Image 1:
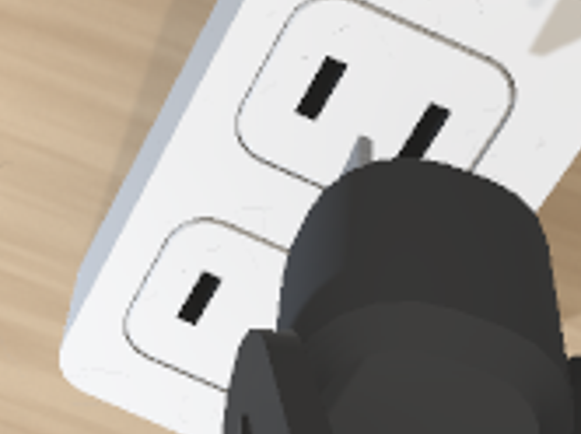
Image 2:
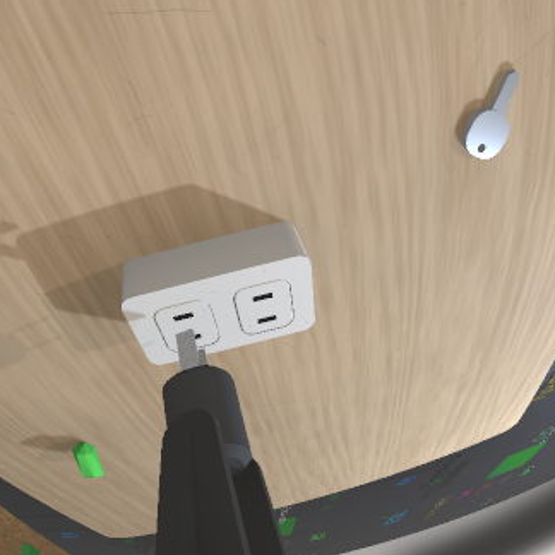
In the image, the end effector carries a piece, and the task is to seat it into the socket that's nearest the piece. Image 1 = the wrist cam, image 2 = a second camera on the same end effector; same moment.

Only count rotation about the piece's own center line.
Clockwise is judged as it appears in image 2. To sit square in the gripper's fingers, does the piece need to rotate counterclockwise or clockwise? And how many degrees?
Counterclockwise, 10°

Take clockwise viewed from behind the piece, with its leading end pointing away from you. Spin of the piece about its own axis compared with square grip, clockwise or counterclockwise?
Clockwise

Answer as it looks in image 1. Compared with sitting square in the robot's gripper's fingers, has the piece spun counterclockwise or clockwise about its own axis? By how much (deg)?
Clockwise, 10°

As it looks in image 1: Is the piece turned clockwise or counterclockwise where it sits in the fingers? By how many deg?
Clockwise, 10°
